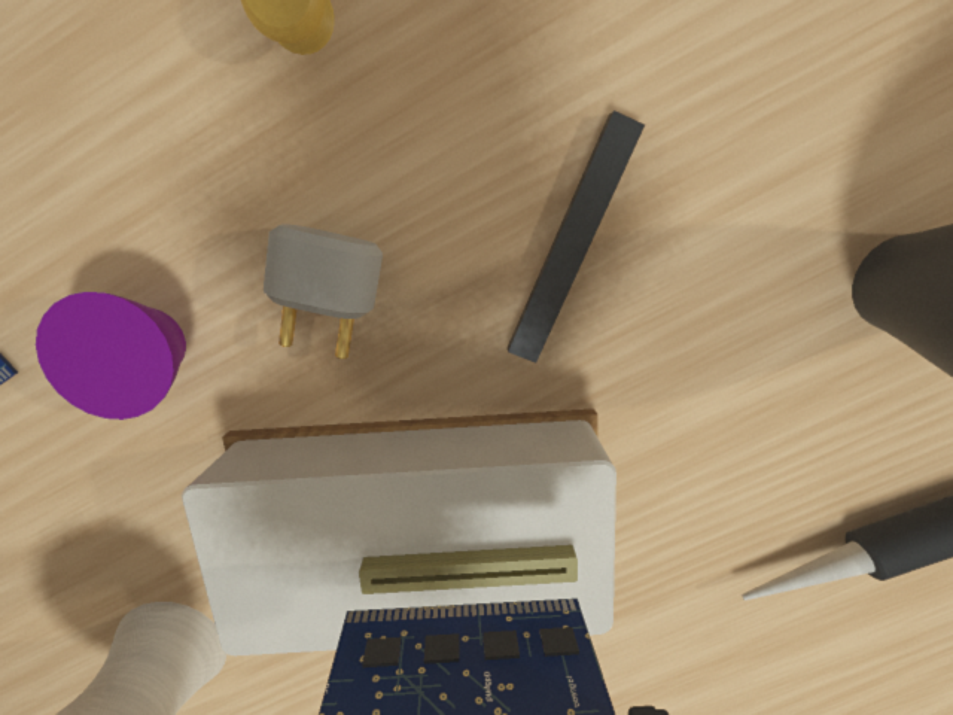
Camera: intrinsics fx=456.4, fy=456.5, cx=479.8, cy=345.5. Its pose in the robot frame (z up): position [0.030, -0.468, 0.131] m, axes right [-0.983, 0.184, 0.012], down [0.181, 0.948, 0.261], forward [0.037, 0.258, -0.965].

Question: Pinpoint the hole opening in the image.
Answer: (468, 576)
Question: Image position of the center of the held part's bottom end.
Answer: (463, 606)
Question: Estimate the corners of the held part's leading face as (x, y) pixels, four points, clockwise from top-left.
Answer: (350, 609), (573, 597), (573, 602), (351, 614)
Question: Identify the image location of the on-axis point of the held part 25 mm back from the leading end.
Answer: (466, 701)
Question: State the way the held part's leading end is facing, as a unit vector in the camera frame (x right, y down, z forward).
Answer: [-0.06, -0.26, 0.96]
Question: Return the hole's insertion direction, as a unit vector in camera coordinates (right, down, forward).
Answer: [-0.01, -0.26, 0.97]
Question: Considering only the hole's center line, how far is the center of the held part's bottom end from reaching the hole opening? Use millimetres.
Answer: 20.6 mm
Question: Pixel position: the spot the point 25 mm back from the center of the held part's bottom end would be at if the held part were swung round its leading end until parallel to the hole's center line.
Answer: (461, 701)
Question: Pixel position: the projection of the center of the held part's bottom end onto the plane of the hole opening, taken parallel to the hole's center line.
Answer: (465, 552)
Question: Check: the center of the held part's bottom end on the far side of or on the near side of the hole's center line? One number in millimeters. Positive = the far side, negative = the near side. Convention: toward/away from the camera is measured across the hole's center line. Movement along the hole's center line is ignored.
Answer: -8.9
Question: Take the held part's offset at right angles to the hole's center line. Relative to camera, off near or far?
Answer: Near
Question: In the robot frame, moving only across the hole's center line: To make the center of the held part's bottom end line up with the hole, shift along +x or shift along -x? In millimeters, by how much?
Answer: +x, 0.6 mm
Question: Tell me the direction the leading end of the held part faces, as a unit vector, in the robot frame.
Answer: [0.04, -0.01, -1.00]
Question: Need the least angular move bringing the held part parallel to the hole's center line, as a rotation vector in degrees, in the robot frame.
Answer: [0, 2, 0]
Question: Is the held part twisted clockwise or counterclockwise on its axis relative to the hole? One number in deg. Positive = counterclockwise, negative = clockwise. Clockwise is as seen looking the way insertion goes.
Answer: -3
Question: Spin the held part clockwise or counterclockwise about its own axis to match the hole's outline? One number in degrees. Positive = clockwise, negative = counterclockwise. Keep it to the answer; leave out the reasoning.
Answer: -3
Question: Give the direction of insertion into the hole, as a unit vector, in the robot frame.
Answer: [0.00, 0.00, -1.00]
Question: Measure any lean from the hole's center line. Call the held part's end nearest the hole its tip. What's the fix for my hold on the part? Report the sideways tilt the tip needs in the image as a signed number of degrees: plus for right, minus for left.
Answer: 3°
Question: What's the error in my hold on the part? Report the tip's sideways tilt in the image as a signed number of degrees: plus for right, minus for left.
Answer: -3°
